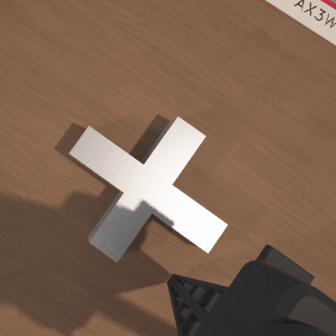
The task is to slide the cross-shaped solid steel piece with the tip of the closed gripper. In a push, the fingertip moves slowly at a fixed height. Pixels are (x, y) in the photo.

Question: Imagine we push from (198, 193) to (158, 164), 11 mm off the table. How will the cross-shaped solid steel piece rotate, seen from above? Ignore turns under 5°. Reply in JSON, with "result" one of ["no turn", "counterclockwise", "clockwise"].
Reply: {"result": "counterclockwise"}

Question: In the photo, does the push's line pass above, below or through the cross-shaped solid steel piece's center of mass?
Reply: Above it

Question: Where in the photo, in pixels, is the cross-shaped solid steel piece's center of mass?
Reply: (145, 188)

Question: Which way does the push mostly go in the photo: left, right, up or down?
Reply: left
